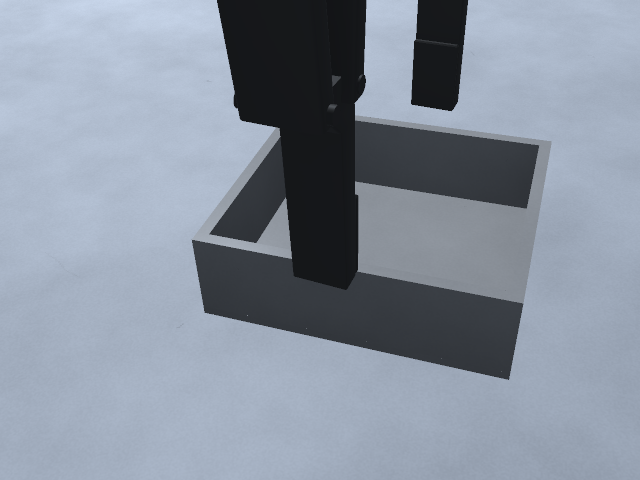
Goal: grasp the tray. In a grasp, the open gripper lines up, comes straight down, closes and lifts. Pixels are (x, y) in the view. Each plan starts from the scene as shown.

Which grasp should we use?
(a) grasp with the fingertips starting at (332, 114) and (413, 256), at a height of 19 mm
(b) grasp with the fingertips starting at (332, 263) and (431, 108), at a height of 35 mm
(a)

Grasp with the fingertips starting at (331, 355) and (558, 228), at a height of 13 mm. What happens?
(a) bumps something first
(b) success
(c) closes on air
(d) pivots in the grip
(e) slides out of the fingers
e

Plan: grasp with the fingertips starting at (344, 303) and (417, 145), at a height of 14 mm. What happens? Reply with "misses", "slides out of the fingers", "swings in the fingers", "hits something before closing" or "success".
hits something before closing

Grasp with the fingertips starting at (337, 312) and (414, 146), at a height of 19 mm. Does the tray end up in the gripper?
Yes

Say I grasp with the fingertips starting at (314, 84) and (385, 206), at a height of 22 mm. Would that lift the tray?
Yes

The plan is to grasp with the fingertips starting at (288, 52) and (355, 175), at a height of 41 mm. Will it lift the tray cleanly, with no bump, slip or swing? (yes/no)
no

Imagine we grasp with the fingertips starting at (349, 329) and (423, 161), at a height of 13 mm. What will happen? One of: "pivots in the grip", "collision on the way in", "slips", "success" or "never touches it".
success

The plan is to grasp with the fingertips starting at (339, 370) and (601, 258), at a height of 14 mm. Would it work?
No

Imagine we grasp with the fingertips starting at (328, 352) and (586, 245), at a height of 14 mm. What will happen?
It slips out as the fingers close.

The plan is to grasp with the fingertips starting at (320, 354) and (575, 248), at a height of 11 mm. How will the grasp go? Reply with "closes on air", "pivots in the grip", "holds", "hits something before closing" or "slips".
slips
